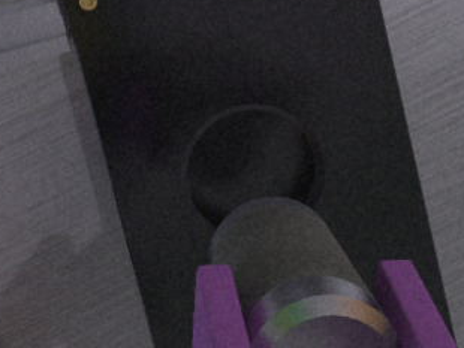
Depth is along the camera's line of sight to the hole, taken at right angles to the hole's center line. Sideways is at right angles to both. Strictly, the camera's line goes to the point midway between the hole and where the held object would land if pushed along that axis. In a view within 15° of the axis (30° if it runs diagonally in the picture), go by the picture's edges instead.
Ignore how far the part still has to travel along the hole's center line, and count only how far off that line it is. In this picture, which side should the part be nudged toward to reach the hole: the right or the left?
It should be nudged toward the right.
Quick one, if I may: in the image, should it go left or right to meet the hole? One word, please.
right
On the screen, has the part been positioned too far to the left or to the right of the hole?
It has been positioned too far to the left.
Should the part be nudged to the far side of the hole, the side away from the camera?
No
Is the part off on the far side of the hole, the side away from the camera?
Yes
